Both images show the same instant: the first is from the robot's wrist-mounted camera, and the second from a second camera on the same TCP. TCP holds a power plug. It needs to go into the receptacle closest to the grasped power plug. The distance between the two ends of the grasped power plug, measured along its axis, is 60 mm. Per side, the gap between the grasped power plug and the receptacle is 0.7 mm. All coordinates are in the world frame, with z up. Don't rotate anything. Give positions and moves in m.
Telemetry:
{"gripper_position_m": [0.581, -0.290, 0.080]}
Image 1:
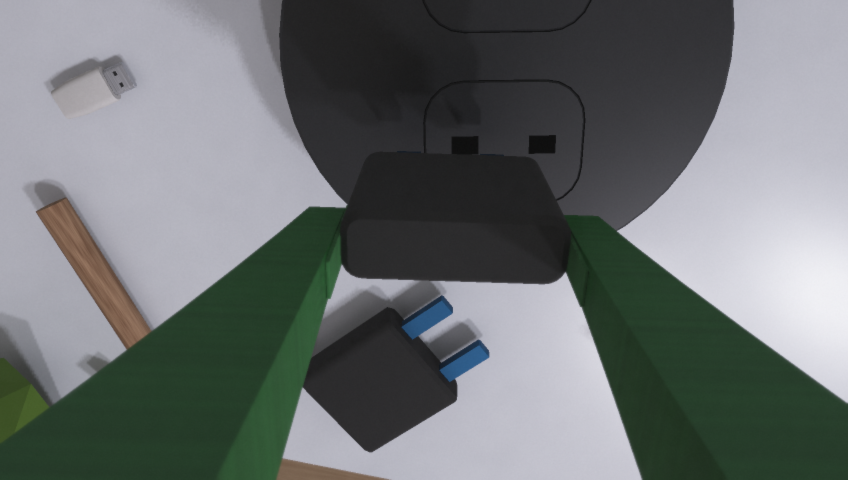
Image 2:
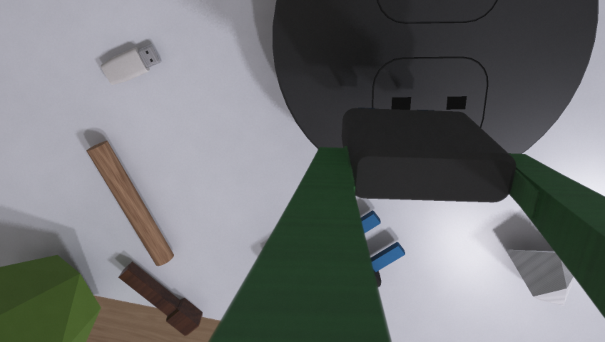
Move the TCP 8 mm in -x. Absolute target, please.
[0.573, -0.290, 0.080]
